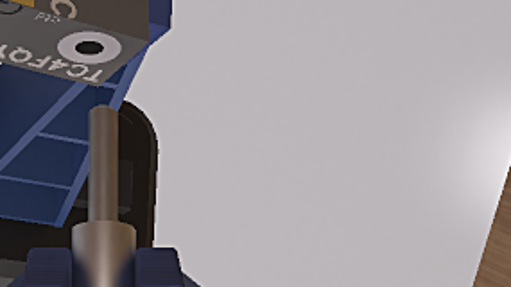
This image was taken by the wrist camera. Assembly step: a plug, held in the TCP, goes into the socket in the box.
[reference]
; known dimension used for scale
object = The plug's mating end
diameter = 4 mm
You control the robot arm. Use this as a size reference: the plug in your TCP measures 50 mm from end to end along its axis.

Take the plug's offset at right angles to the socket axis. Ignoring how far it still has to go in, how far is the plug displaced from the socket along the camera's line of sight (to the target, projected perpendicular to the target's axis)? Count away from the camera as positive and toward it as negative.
-2 mm
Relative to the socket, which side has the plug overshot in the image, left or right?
Right
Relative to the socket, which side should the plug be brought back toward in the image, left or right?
Left
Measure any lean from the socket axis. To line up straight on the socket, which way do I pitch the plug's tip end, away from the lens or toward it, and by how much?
Away from the lens, 4°
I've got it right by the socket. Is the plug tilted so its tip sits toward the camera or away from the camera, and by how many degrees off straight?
Tip toward the camera, 4°
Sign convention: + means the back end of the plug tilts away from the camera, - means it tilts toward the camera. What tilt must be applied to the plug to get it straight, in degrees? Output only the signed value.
-4
